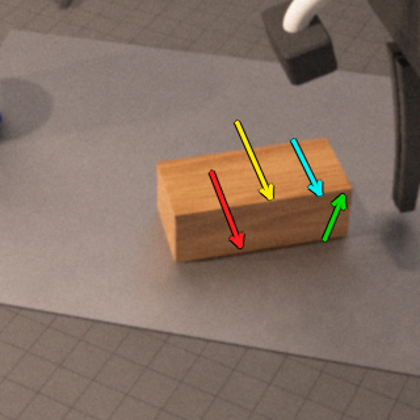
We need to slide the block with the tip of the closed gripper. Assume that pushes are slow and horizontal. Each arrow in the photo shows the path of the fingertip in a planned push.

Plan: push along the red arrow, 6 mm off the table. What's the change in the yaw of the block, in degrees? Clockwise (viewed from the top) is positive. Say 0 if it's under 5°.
-45
